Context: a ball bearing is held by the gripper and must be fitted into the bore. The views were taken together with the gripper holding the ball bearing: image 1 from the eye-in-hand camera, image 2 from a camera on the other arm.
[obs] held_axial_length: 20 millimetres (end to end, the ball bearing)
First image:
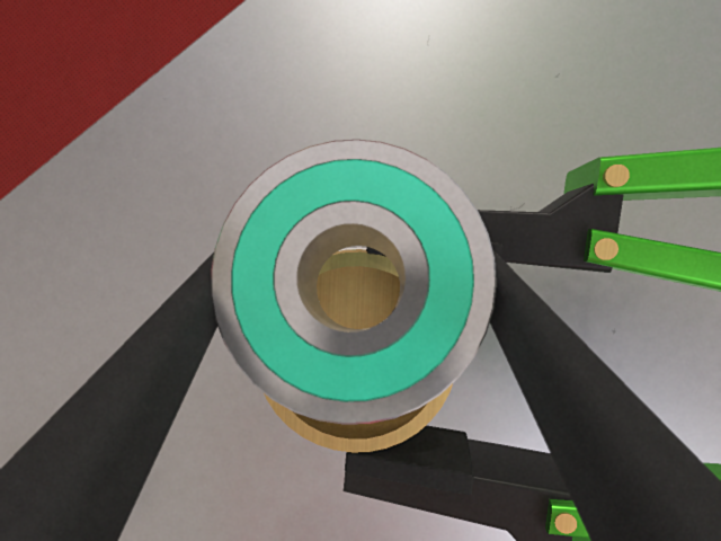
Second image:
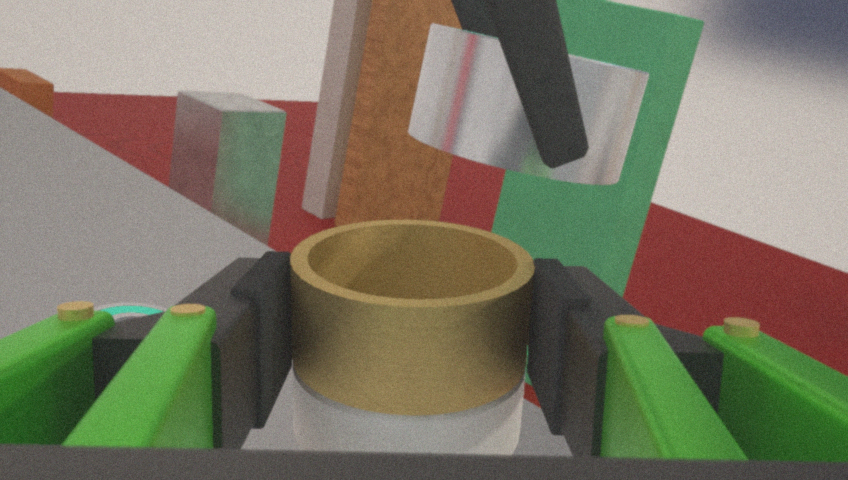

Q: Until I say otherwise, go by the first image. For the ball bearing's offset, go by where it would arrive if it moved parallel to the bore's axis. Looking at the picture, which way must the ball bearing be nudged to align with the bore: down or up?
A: Down
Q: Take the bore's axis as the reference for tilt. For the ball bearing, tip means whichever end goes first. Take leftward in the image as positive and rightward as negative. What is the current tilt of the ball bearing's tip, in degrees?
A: -3°
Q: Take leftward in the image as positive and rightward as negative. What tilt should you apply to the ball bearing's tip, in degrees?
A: 3°
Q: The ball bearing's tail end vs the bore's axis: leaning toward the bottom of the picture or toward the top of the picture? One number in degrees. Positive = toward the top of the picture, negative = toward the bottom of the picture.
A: 11
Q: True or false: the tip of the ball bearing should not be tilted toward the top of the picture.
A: False
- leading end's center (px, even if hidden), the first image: (358, 287)
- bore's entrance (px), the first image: (356, 354)
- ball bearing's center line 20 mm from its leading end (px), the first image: (350, 277)
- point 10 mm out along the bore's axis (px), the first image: (355, 366)
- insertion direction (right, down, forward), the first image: [0.01, -0.08, 1.00]
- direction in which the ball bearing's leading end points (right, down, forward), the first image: [0.06, 0.10, 0.99]
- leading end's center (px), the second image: (512, 153)
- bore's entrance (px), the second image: (412, 257)
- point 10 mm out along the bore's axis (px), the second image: (414, 208)
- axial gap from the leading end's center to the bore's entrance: 21.2 mm
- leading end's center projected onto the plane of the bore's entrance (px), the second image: (504, 258)
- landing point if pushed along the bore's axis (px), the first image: (358, 276)
